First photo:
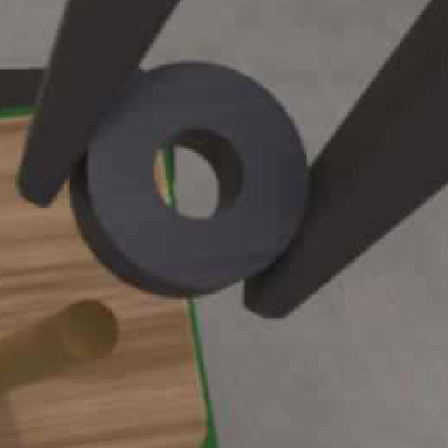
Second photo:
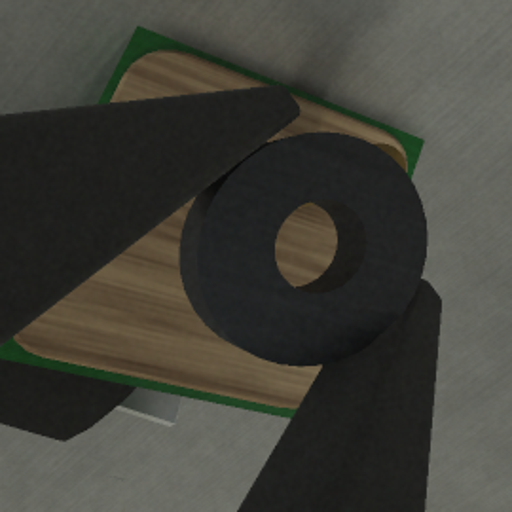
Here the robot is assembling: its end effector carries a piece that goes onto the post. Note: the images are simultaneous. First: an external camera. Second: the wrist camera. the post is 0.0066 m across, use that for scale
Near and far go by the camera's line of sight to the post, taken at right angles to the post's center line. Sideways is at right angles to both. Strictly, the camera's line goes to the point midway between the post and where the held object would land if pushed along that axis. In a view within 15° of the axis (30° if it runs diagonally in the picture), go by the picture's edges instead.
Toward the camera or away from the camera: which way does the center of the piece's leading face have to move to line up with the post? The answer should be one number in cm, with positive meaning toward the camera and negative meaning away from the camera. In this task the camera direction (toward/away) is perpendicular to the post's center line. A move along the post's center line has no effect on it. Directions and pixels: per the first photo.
1.23
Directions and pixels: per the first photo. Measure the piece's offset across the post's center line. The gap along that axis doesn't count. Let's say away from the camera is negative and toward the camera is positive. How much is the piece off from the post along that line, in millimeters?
-12.3 mm
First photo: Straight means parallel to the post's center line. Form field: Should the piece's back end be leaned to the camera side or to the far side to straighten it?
The back end should be leaned 3° to the far side.
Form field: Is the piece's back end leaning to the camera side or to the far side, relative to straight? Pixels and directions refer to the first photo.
The back end leans 3° to the camera side.
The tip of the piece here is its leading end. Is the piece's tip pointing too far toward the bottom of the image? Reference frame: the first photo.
Yes
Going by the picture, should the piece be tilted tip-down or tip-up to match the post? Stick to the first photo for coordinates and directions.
tip-up
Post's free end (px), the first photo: (89, 330)
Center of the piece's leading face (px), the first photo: (175, 189)
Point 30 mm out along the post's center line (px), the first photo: (185, 290)
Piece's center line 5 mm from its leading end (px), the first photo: (189, 180)
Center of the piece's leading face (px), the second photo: (295, 243)
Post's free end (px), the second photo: (381, 168)
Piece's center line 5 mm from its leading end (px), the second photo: (310, 244)
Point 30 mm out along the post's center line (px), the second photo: (484, 145)
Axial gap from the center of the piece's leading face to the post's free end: 0.90 cm
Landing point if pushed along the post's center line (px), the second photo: (276, 243)
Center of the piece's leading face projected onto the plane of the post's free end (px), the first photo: (148, 205)
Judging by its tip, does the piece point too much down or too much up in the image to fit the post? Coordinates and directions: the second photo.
up
